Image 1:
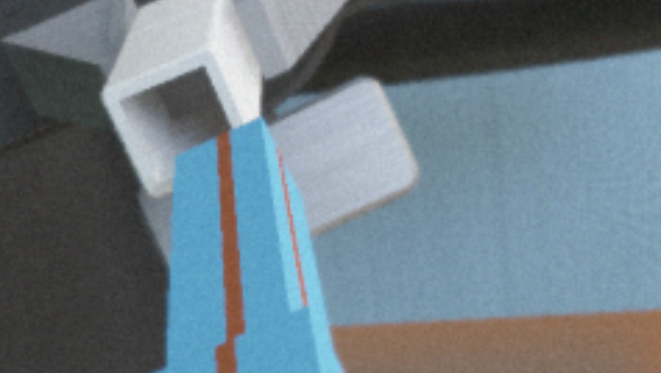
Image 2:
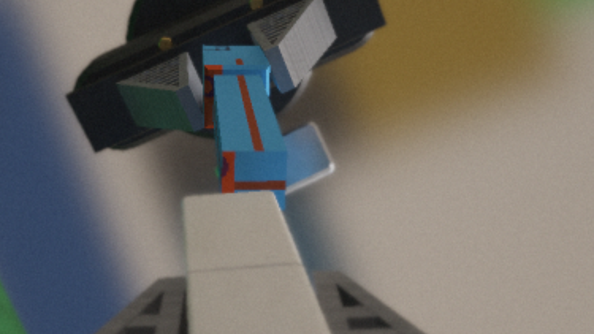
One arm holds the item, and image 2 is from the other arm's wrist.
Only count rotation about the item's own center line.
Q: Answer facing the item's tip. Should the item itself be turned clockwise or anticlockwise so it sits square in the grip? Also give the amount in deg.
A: anticlockwise, 24°
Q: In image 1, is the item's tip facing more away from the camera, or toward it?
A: away
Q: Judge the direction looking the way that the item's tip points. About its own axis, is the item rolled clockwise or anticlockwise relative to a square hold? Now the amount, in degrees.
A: anticlockwise, 24°
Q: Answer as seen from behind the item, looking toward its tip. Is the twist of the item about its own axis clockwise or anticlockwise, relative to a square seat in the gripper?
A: anticlockwise
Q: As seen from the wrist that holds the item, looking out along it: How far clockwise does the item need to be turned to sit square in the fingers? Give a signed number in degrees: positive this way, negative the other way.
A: 24
